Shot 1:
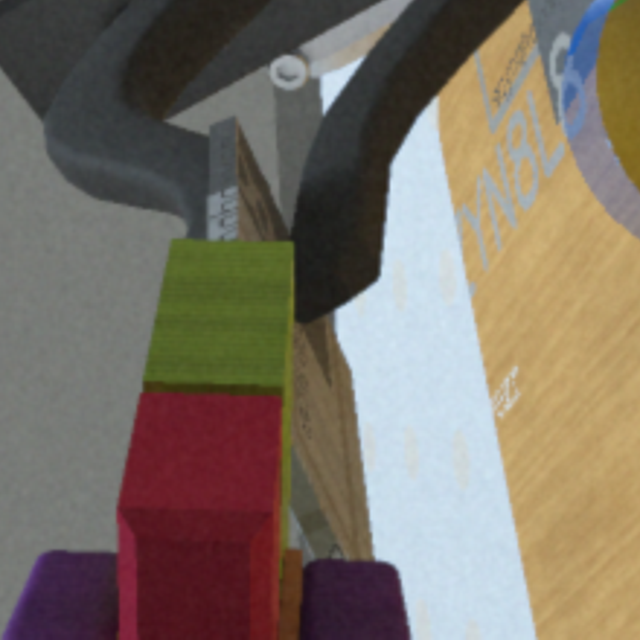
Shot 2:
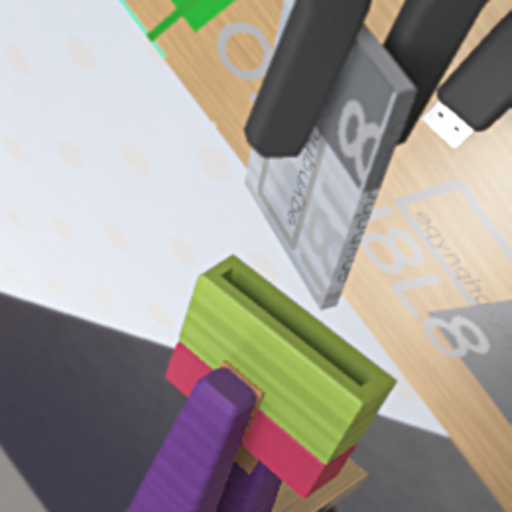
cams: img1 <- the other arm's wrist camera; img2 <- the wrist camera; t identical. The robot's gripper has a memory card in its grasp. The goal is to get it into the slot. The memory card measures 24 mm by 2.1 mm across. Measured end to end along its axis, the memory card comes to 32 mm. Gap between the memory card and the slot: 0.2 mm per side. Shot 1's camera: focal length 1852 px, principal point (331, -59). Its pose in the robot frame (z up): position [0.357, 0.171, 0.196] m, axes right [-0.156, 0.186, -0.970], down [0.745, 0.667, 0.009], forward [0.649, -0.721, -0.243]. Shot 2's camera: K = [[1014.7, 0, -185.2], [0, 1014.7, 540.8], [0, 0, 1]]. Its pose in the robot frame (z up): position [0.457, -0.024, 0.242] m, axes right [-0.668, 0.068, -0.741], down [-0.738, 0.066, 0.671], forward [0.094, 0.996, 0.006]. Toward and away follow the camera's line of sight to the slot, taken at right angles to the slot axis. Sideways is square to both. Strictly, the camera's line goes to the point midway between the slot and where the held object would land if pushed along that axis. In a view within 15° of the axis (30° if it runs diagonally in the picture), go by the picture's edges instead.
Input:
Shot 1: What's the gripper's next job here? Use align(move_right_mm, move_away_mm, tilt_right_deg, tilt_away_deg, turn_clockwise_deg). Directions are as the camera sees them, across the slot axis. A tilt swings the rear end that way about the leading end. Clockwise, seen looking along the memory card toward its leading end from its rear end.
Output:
align(-4.0, -7.0, 4, -3, -23)
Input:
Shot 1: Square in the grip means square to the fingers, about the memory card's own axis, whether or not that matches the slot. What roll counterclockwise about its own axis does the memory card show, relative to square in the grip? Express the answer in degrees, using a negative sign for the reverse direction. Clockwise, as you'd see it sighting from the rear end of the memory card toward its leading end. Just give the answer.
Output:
11
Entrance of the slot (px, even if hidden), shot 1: (232, 457)
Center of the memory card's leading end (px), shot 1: (297, 490)
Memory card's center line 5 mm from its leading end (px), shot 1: (294, 444)
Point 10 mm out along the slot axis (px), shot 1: (243, 358)
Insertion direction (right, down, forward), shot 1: [-0.02, 0.35, -0.94]
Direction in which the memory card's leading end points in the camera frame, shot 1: [0.05, 0.31, -0.95]
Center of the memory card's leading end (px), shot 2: (288, 243)
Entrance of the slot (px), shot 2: (294, 324)
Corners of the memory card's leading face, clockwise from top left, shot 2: (243, 184), (258, 180), (336, 307), (319, 311)
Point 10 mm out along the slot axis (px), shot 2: (319, 270)
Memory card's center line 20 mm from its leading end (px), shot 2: (324, 116)
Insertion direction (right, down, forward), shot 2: [0.10, 0.48, 0.87]
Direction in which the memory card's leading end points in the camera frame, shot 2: [0.19, 0.47, 0.86]
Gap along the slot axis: 6.8 mm
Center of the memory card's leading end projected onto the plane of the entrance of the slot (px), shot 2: (273, 279)
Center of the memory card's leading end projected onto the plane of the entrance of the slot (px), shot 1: (293, 563)
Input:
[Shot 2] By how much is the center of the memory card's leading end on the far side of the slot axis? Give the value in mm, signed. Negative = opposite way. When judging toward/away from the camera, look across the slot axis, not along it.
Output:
6.5
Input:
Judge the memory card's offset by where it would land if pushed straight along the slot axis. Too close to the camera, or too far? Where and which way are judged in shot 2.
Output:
Too far.
